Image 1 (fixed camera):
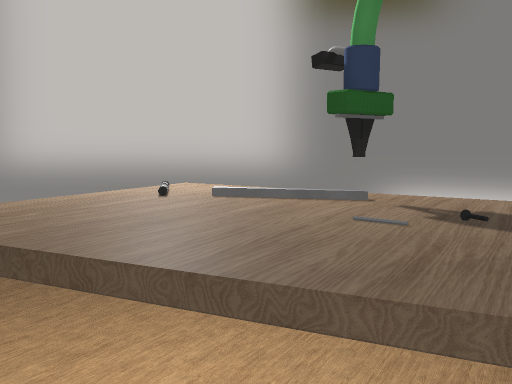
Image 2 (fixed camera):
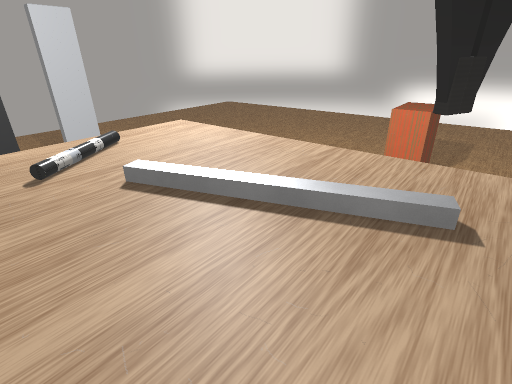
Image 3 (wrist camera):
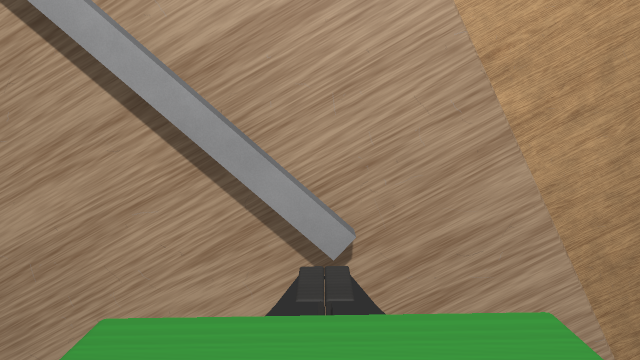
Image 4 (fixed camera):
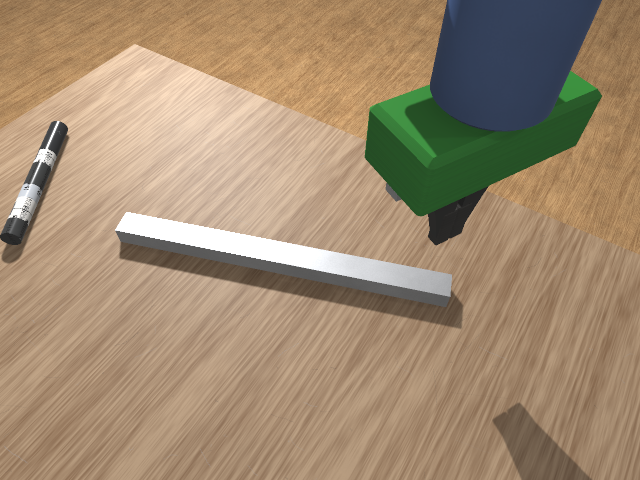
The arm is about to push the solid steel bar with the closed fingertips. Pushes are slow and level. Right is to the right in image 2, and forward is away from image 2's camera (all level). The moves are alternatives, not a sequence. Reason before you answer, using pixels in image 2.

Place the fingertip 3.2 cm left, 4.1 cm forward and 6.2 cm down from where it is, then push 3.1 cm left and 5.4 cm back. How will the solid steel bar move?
Center of mass: (264, 187)
Path: (361, 183) to (340, 216)
Looking along the push, its line passes 6.9 cm left of the center of mass.
Pushing on the left turns it clockwise.
Answer: It slides, and turns clockwise by about 20° (seen from above).

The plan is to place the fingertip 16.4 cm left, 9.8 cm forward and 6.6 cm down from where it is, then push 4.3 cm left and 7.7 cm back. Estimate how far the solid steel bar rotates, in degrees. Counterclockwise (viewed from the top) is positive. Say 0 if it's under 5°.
Center of mass: (264, 187)
Path: (209, 166) to (138, 201)
Looking along the push, its line passes 7.4 cm right of the center of mass.
Pushing on the right turns it counterclockwise.
Answer: 26

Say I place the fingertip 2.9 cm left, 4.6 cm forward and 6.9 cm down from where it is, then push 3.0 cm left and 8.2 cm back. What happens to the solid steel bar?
Center of mass: (264, 187)
Path: (362, 187) to (357, 245)
Looking along the push, its line passes 7.6 cm left of the center of mass.
Pushing on the left turns it clockwise.
Answer: It slides, and turns clockwise by about 30° (seen from above).

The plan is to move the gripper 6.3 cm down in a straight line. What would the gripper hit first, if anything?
Path of the gripper's tip: (451, 112) to (427, 206)
Height above the table: 7.3 cm to 1.0 cm
After 5.8 cm, a finger hits the solid steel bar at (436, 202).
Answer: The solid steel bar

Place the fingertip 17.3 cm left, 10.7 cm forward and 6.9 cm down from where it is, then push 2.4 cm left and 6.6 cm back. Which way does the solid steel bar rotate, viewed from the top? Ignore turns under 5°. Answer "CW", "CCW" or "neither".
Center of mass: (264, 187)
Path: (202, 166) to (159, 194)
Looking along the push, its line passes 8.0 cm right of the center of mass.
Pushing on the right turns it counterclockwise.
Answer: CCW
